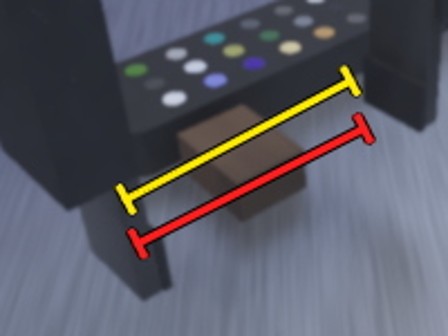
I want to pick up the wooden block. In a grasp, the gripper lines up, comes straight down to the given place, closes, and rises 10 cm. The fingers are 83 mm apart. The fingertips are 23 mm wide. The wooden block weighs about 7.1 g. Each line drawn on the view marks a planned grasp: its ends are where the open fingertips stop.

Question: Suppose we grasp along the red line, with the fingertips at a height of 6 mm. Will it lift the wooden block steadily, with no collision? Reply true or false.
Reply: true
